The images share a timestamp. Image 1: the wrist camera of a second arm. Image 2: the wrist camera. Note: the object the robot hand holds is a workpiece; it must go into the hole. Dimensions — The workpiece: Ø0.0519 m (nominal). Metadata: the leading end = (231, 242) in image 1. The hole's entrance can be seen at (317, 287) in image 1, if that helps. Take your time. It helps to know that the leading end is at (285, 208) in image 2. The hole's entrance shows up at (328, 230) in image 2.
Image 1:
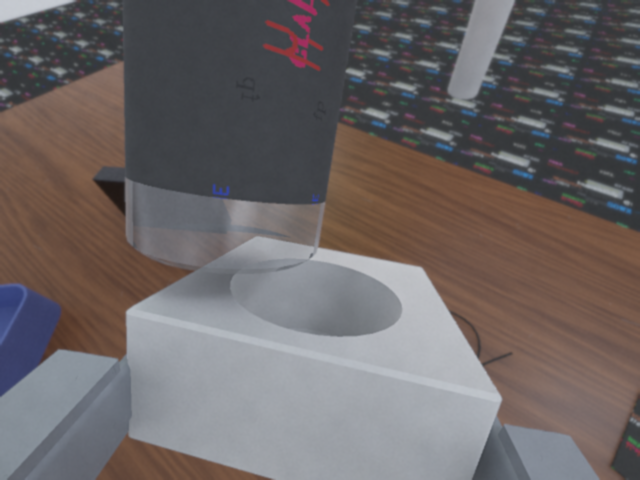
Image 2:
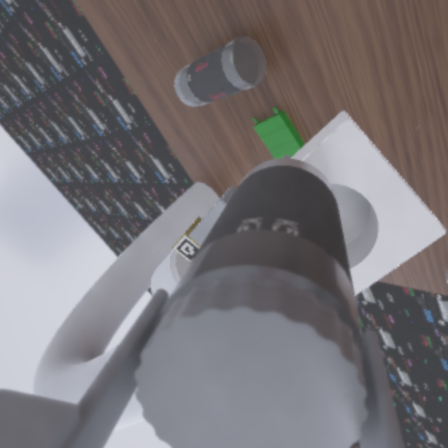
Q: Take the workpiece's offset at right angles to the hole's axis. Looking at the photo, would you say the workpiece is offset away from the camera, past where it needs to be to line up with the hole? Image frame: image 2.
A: No

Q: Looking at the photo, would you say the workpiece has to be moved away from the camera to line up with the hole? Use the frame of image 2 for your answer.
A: Yes

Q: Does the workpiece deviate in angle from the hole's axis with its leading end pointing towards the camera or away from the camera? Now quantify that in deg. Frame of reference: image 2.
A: 0 degrees

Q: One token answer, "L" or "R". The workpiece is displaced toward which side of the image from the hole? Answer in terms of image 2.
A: L

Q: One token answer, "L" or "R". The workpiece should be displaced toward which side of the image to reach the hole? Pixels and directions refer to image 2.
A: R

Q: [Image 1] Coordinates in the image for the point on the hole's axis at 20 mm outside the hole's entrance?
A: (327, 225)

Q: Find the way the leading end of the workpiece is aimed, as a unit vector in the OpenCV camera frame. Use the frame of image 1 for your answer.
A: [-0.15, 0.96, 0.24]

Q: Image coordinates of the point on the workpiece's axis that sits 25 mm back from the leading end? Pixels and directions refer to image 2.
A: (281, 226)

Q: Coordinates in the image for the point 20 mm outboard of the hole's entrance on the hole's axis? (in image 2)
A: (329, 246)

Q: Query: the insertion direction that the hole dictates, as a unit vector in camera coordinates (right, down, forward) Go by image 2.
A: [0.12, -0.40, 0.91]

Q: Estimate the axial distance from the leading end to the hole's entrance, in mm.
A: 11

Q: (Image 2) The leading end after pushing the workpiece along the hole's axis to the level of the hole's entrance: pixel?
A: (286, 201)

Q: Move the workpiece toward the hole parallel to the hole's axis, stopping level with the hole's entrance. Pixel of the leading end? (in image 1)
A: (228, 276)
